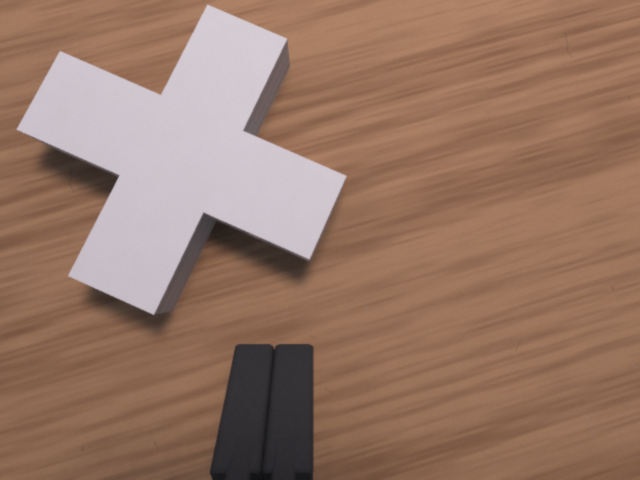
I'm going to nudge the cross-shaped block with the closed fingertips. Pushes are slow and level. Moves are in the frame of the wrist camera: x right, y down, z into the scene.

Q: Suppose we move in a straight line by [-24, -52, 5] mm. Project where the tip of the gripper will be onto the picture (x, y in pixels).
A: [194, 175]

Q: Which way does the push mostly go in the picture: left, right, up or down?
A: up

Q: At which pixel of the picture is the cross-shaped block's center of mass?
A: [189, 160]

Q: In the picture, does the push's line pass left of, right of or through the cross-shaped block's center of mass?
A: Through it

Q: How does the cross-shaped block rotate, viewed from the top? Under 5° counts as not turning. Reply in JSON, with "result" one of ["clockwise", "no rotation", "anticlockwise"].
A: {"result": "no rotation"}
